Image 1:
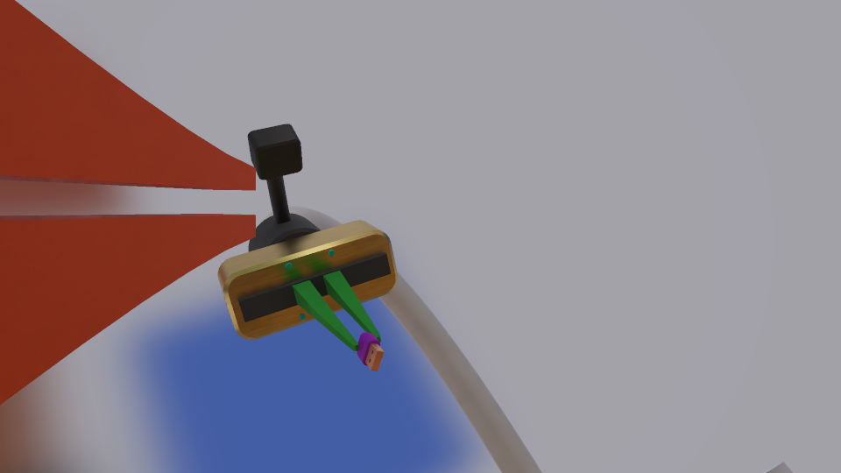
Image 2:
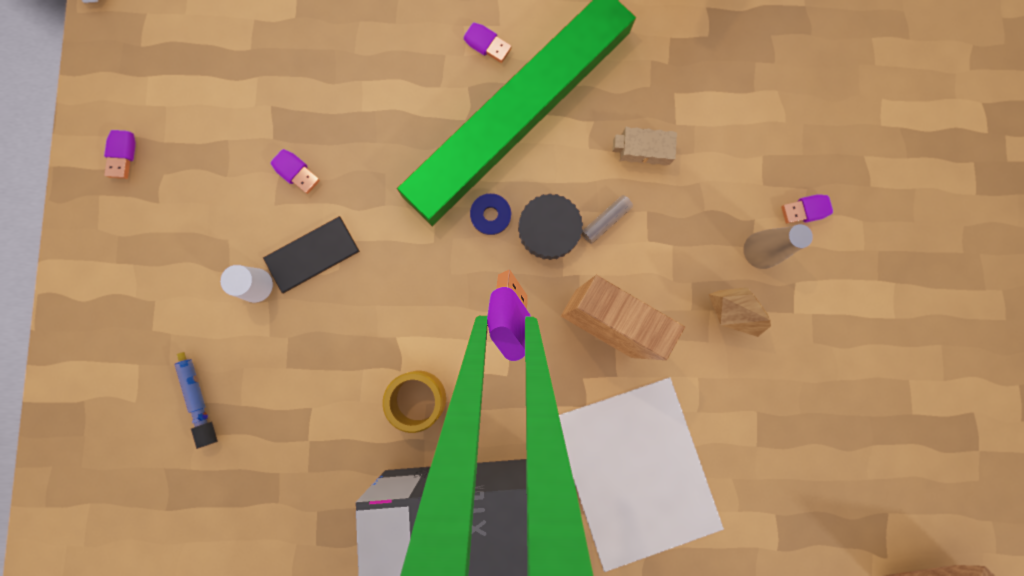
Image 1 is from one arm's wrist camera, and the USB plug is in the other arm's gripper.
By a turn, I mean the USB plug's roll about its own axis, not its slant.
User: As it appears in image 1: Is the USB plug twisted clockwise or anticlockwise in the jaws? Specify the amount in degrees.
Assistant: 31° clockwise
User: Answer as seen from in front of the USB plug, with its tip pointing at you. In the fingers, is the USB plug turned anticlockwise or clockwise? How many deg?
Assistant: 31° clockwise
